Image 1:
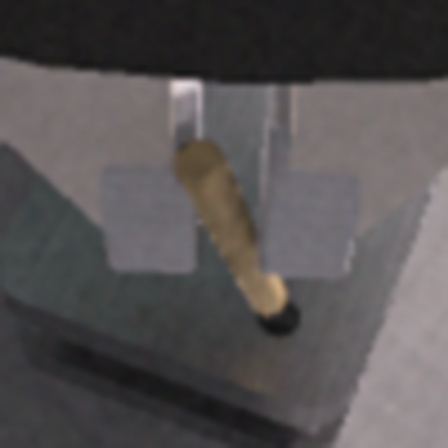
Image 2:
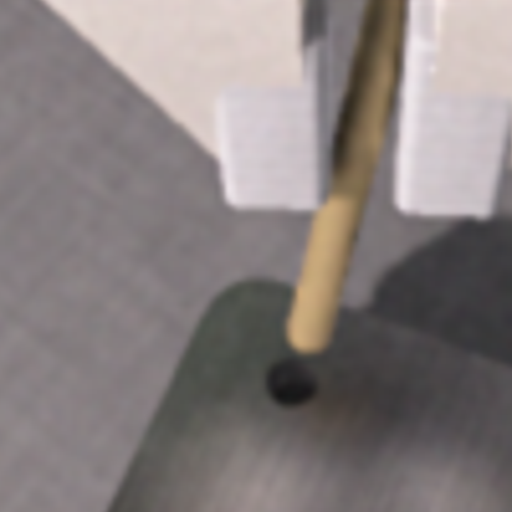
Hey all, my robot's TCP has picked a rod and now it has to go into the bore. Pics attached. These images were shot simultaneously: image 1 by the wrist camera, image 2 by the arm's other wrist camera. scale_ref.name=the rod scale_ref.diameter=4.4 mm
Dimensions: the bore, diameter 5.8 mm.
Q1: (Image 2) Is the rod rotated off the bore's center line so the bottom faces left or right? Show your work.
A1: Bottom at (308,338)
30 mm back along its center line: (360,133)
If it were straight, that would be at (298,198)
The difference has a component of 69.3 px right
At about 11.64 px/mm, that's 69.3 / 11.64 = 6.0 mm
Its top leans asin(6.0 / 30) = 12° that way, so its bottom points left
=> Left
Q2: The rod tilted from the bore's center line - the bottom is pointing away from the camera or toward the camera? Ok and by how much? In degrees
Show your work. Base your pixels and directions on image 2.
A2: Bottom at (308,338)
30 mm back along its center line: (360,133)
If it were straight, that would be at (298,198)
The difference has a component of 67.8 px away from the camera
At about 10.02 px/mm, that's 67.8 / 10.02 = 6.8 mm
Its top leans asin(6.8 / 30) = 13° that way, so its bottom points toward the camera
=> Toward, 13 degrees
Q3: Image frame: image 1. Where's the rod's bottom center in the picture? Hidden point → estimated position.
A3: (267,298)
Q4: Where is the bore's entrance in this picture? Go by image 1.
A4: (279,317)
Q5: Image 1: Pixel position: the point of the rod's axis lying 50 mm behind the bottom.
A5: (199,164)
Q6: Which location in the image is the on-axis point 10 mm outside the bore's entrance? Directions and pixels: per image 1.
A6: (284,281)
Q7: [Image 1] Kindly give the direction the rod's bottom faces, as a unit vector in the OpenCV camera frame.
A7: [0.17, 0.15, 0.97]
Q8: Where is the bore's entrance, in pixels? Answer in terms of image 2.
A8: (291,382)
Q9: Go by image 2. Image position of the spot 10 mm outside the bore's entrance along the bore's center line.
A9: (287,347)
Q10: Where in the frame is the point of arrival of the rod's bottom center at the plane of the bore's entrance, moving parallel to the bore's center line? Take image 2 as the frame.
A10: (310,368)
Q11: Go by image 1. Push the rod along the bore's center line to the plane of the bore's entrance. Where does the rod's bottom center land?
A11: (263,328)
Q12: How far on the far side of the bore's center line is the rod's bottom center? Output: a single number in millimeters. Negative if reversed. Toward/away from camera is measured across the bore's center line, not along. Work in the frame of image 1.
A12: -1.9
